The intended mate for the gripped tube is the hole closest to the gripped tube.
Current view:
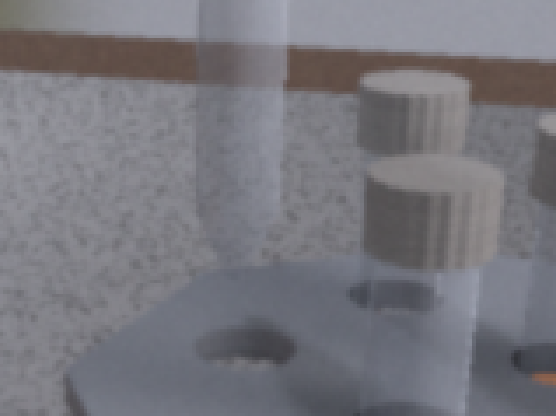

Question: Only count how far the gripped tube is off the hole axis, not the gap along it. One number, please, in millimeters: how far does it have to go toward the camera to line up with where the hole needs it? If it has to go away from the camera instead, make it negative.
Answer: +25.5 mm

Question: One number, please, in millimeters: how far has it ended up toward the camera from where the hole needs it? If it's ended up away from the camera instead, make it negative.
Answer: -25.5 mm

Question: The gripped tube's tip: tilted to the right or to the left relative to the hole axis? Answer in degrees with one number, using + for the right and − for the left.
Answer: 0

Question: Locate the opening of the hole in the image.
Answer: (245, 347)

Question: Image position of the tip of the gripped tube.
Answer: (234, 275)

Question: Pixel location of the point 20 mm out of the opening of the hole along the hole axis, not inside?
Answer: (248, 257)

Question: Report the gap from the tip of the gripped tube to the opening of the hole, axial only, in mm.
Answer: 5.9 mm

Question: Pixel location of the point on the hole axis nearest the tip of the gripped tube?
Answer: (246, 321)

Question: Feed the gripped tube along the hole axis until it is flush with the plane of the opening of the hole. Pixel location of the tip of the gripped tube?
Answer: (233, 300)
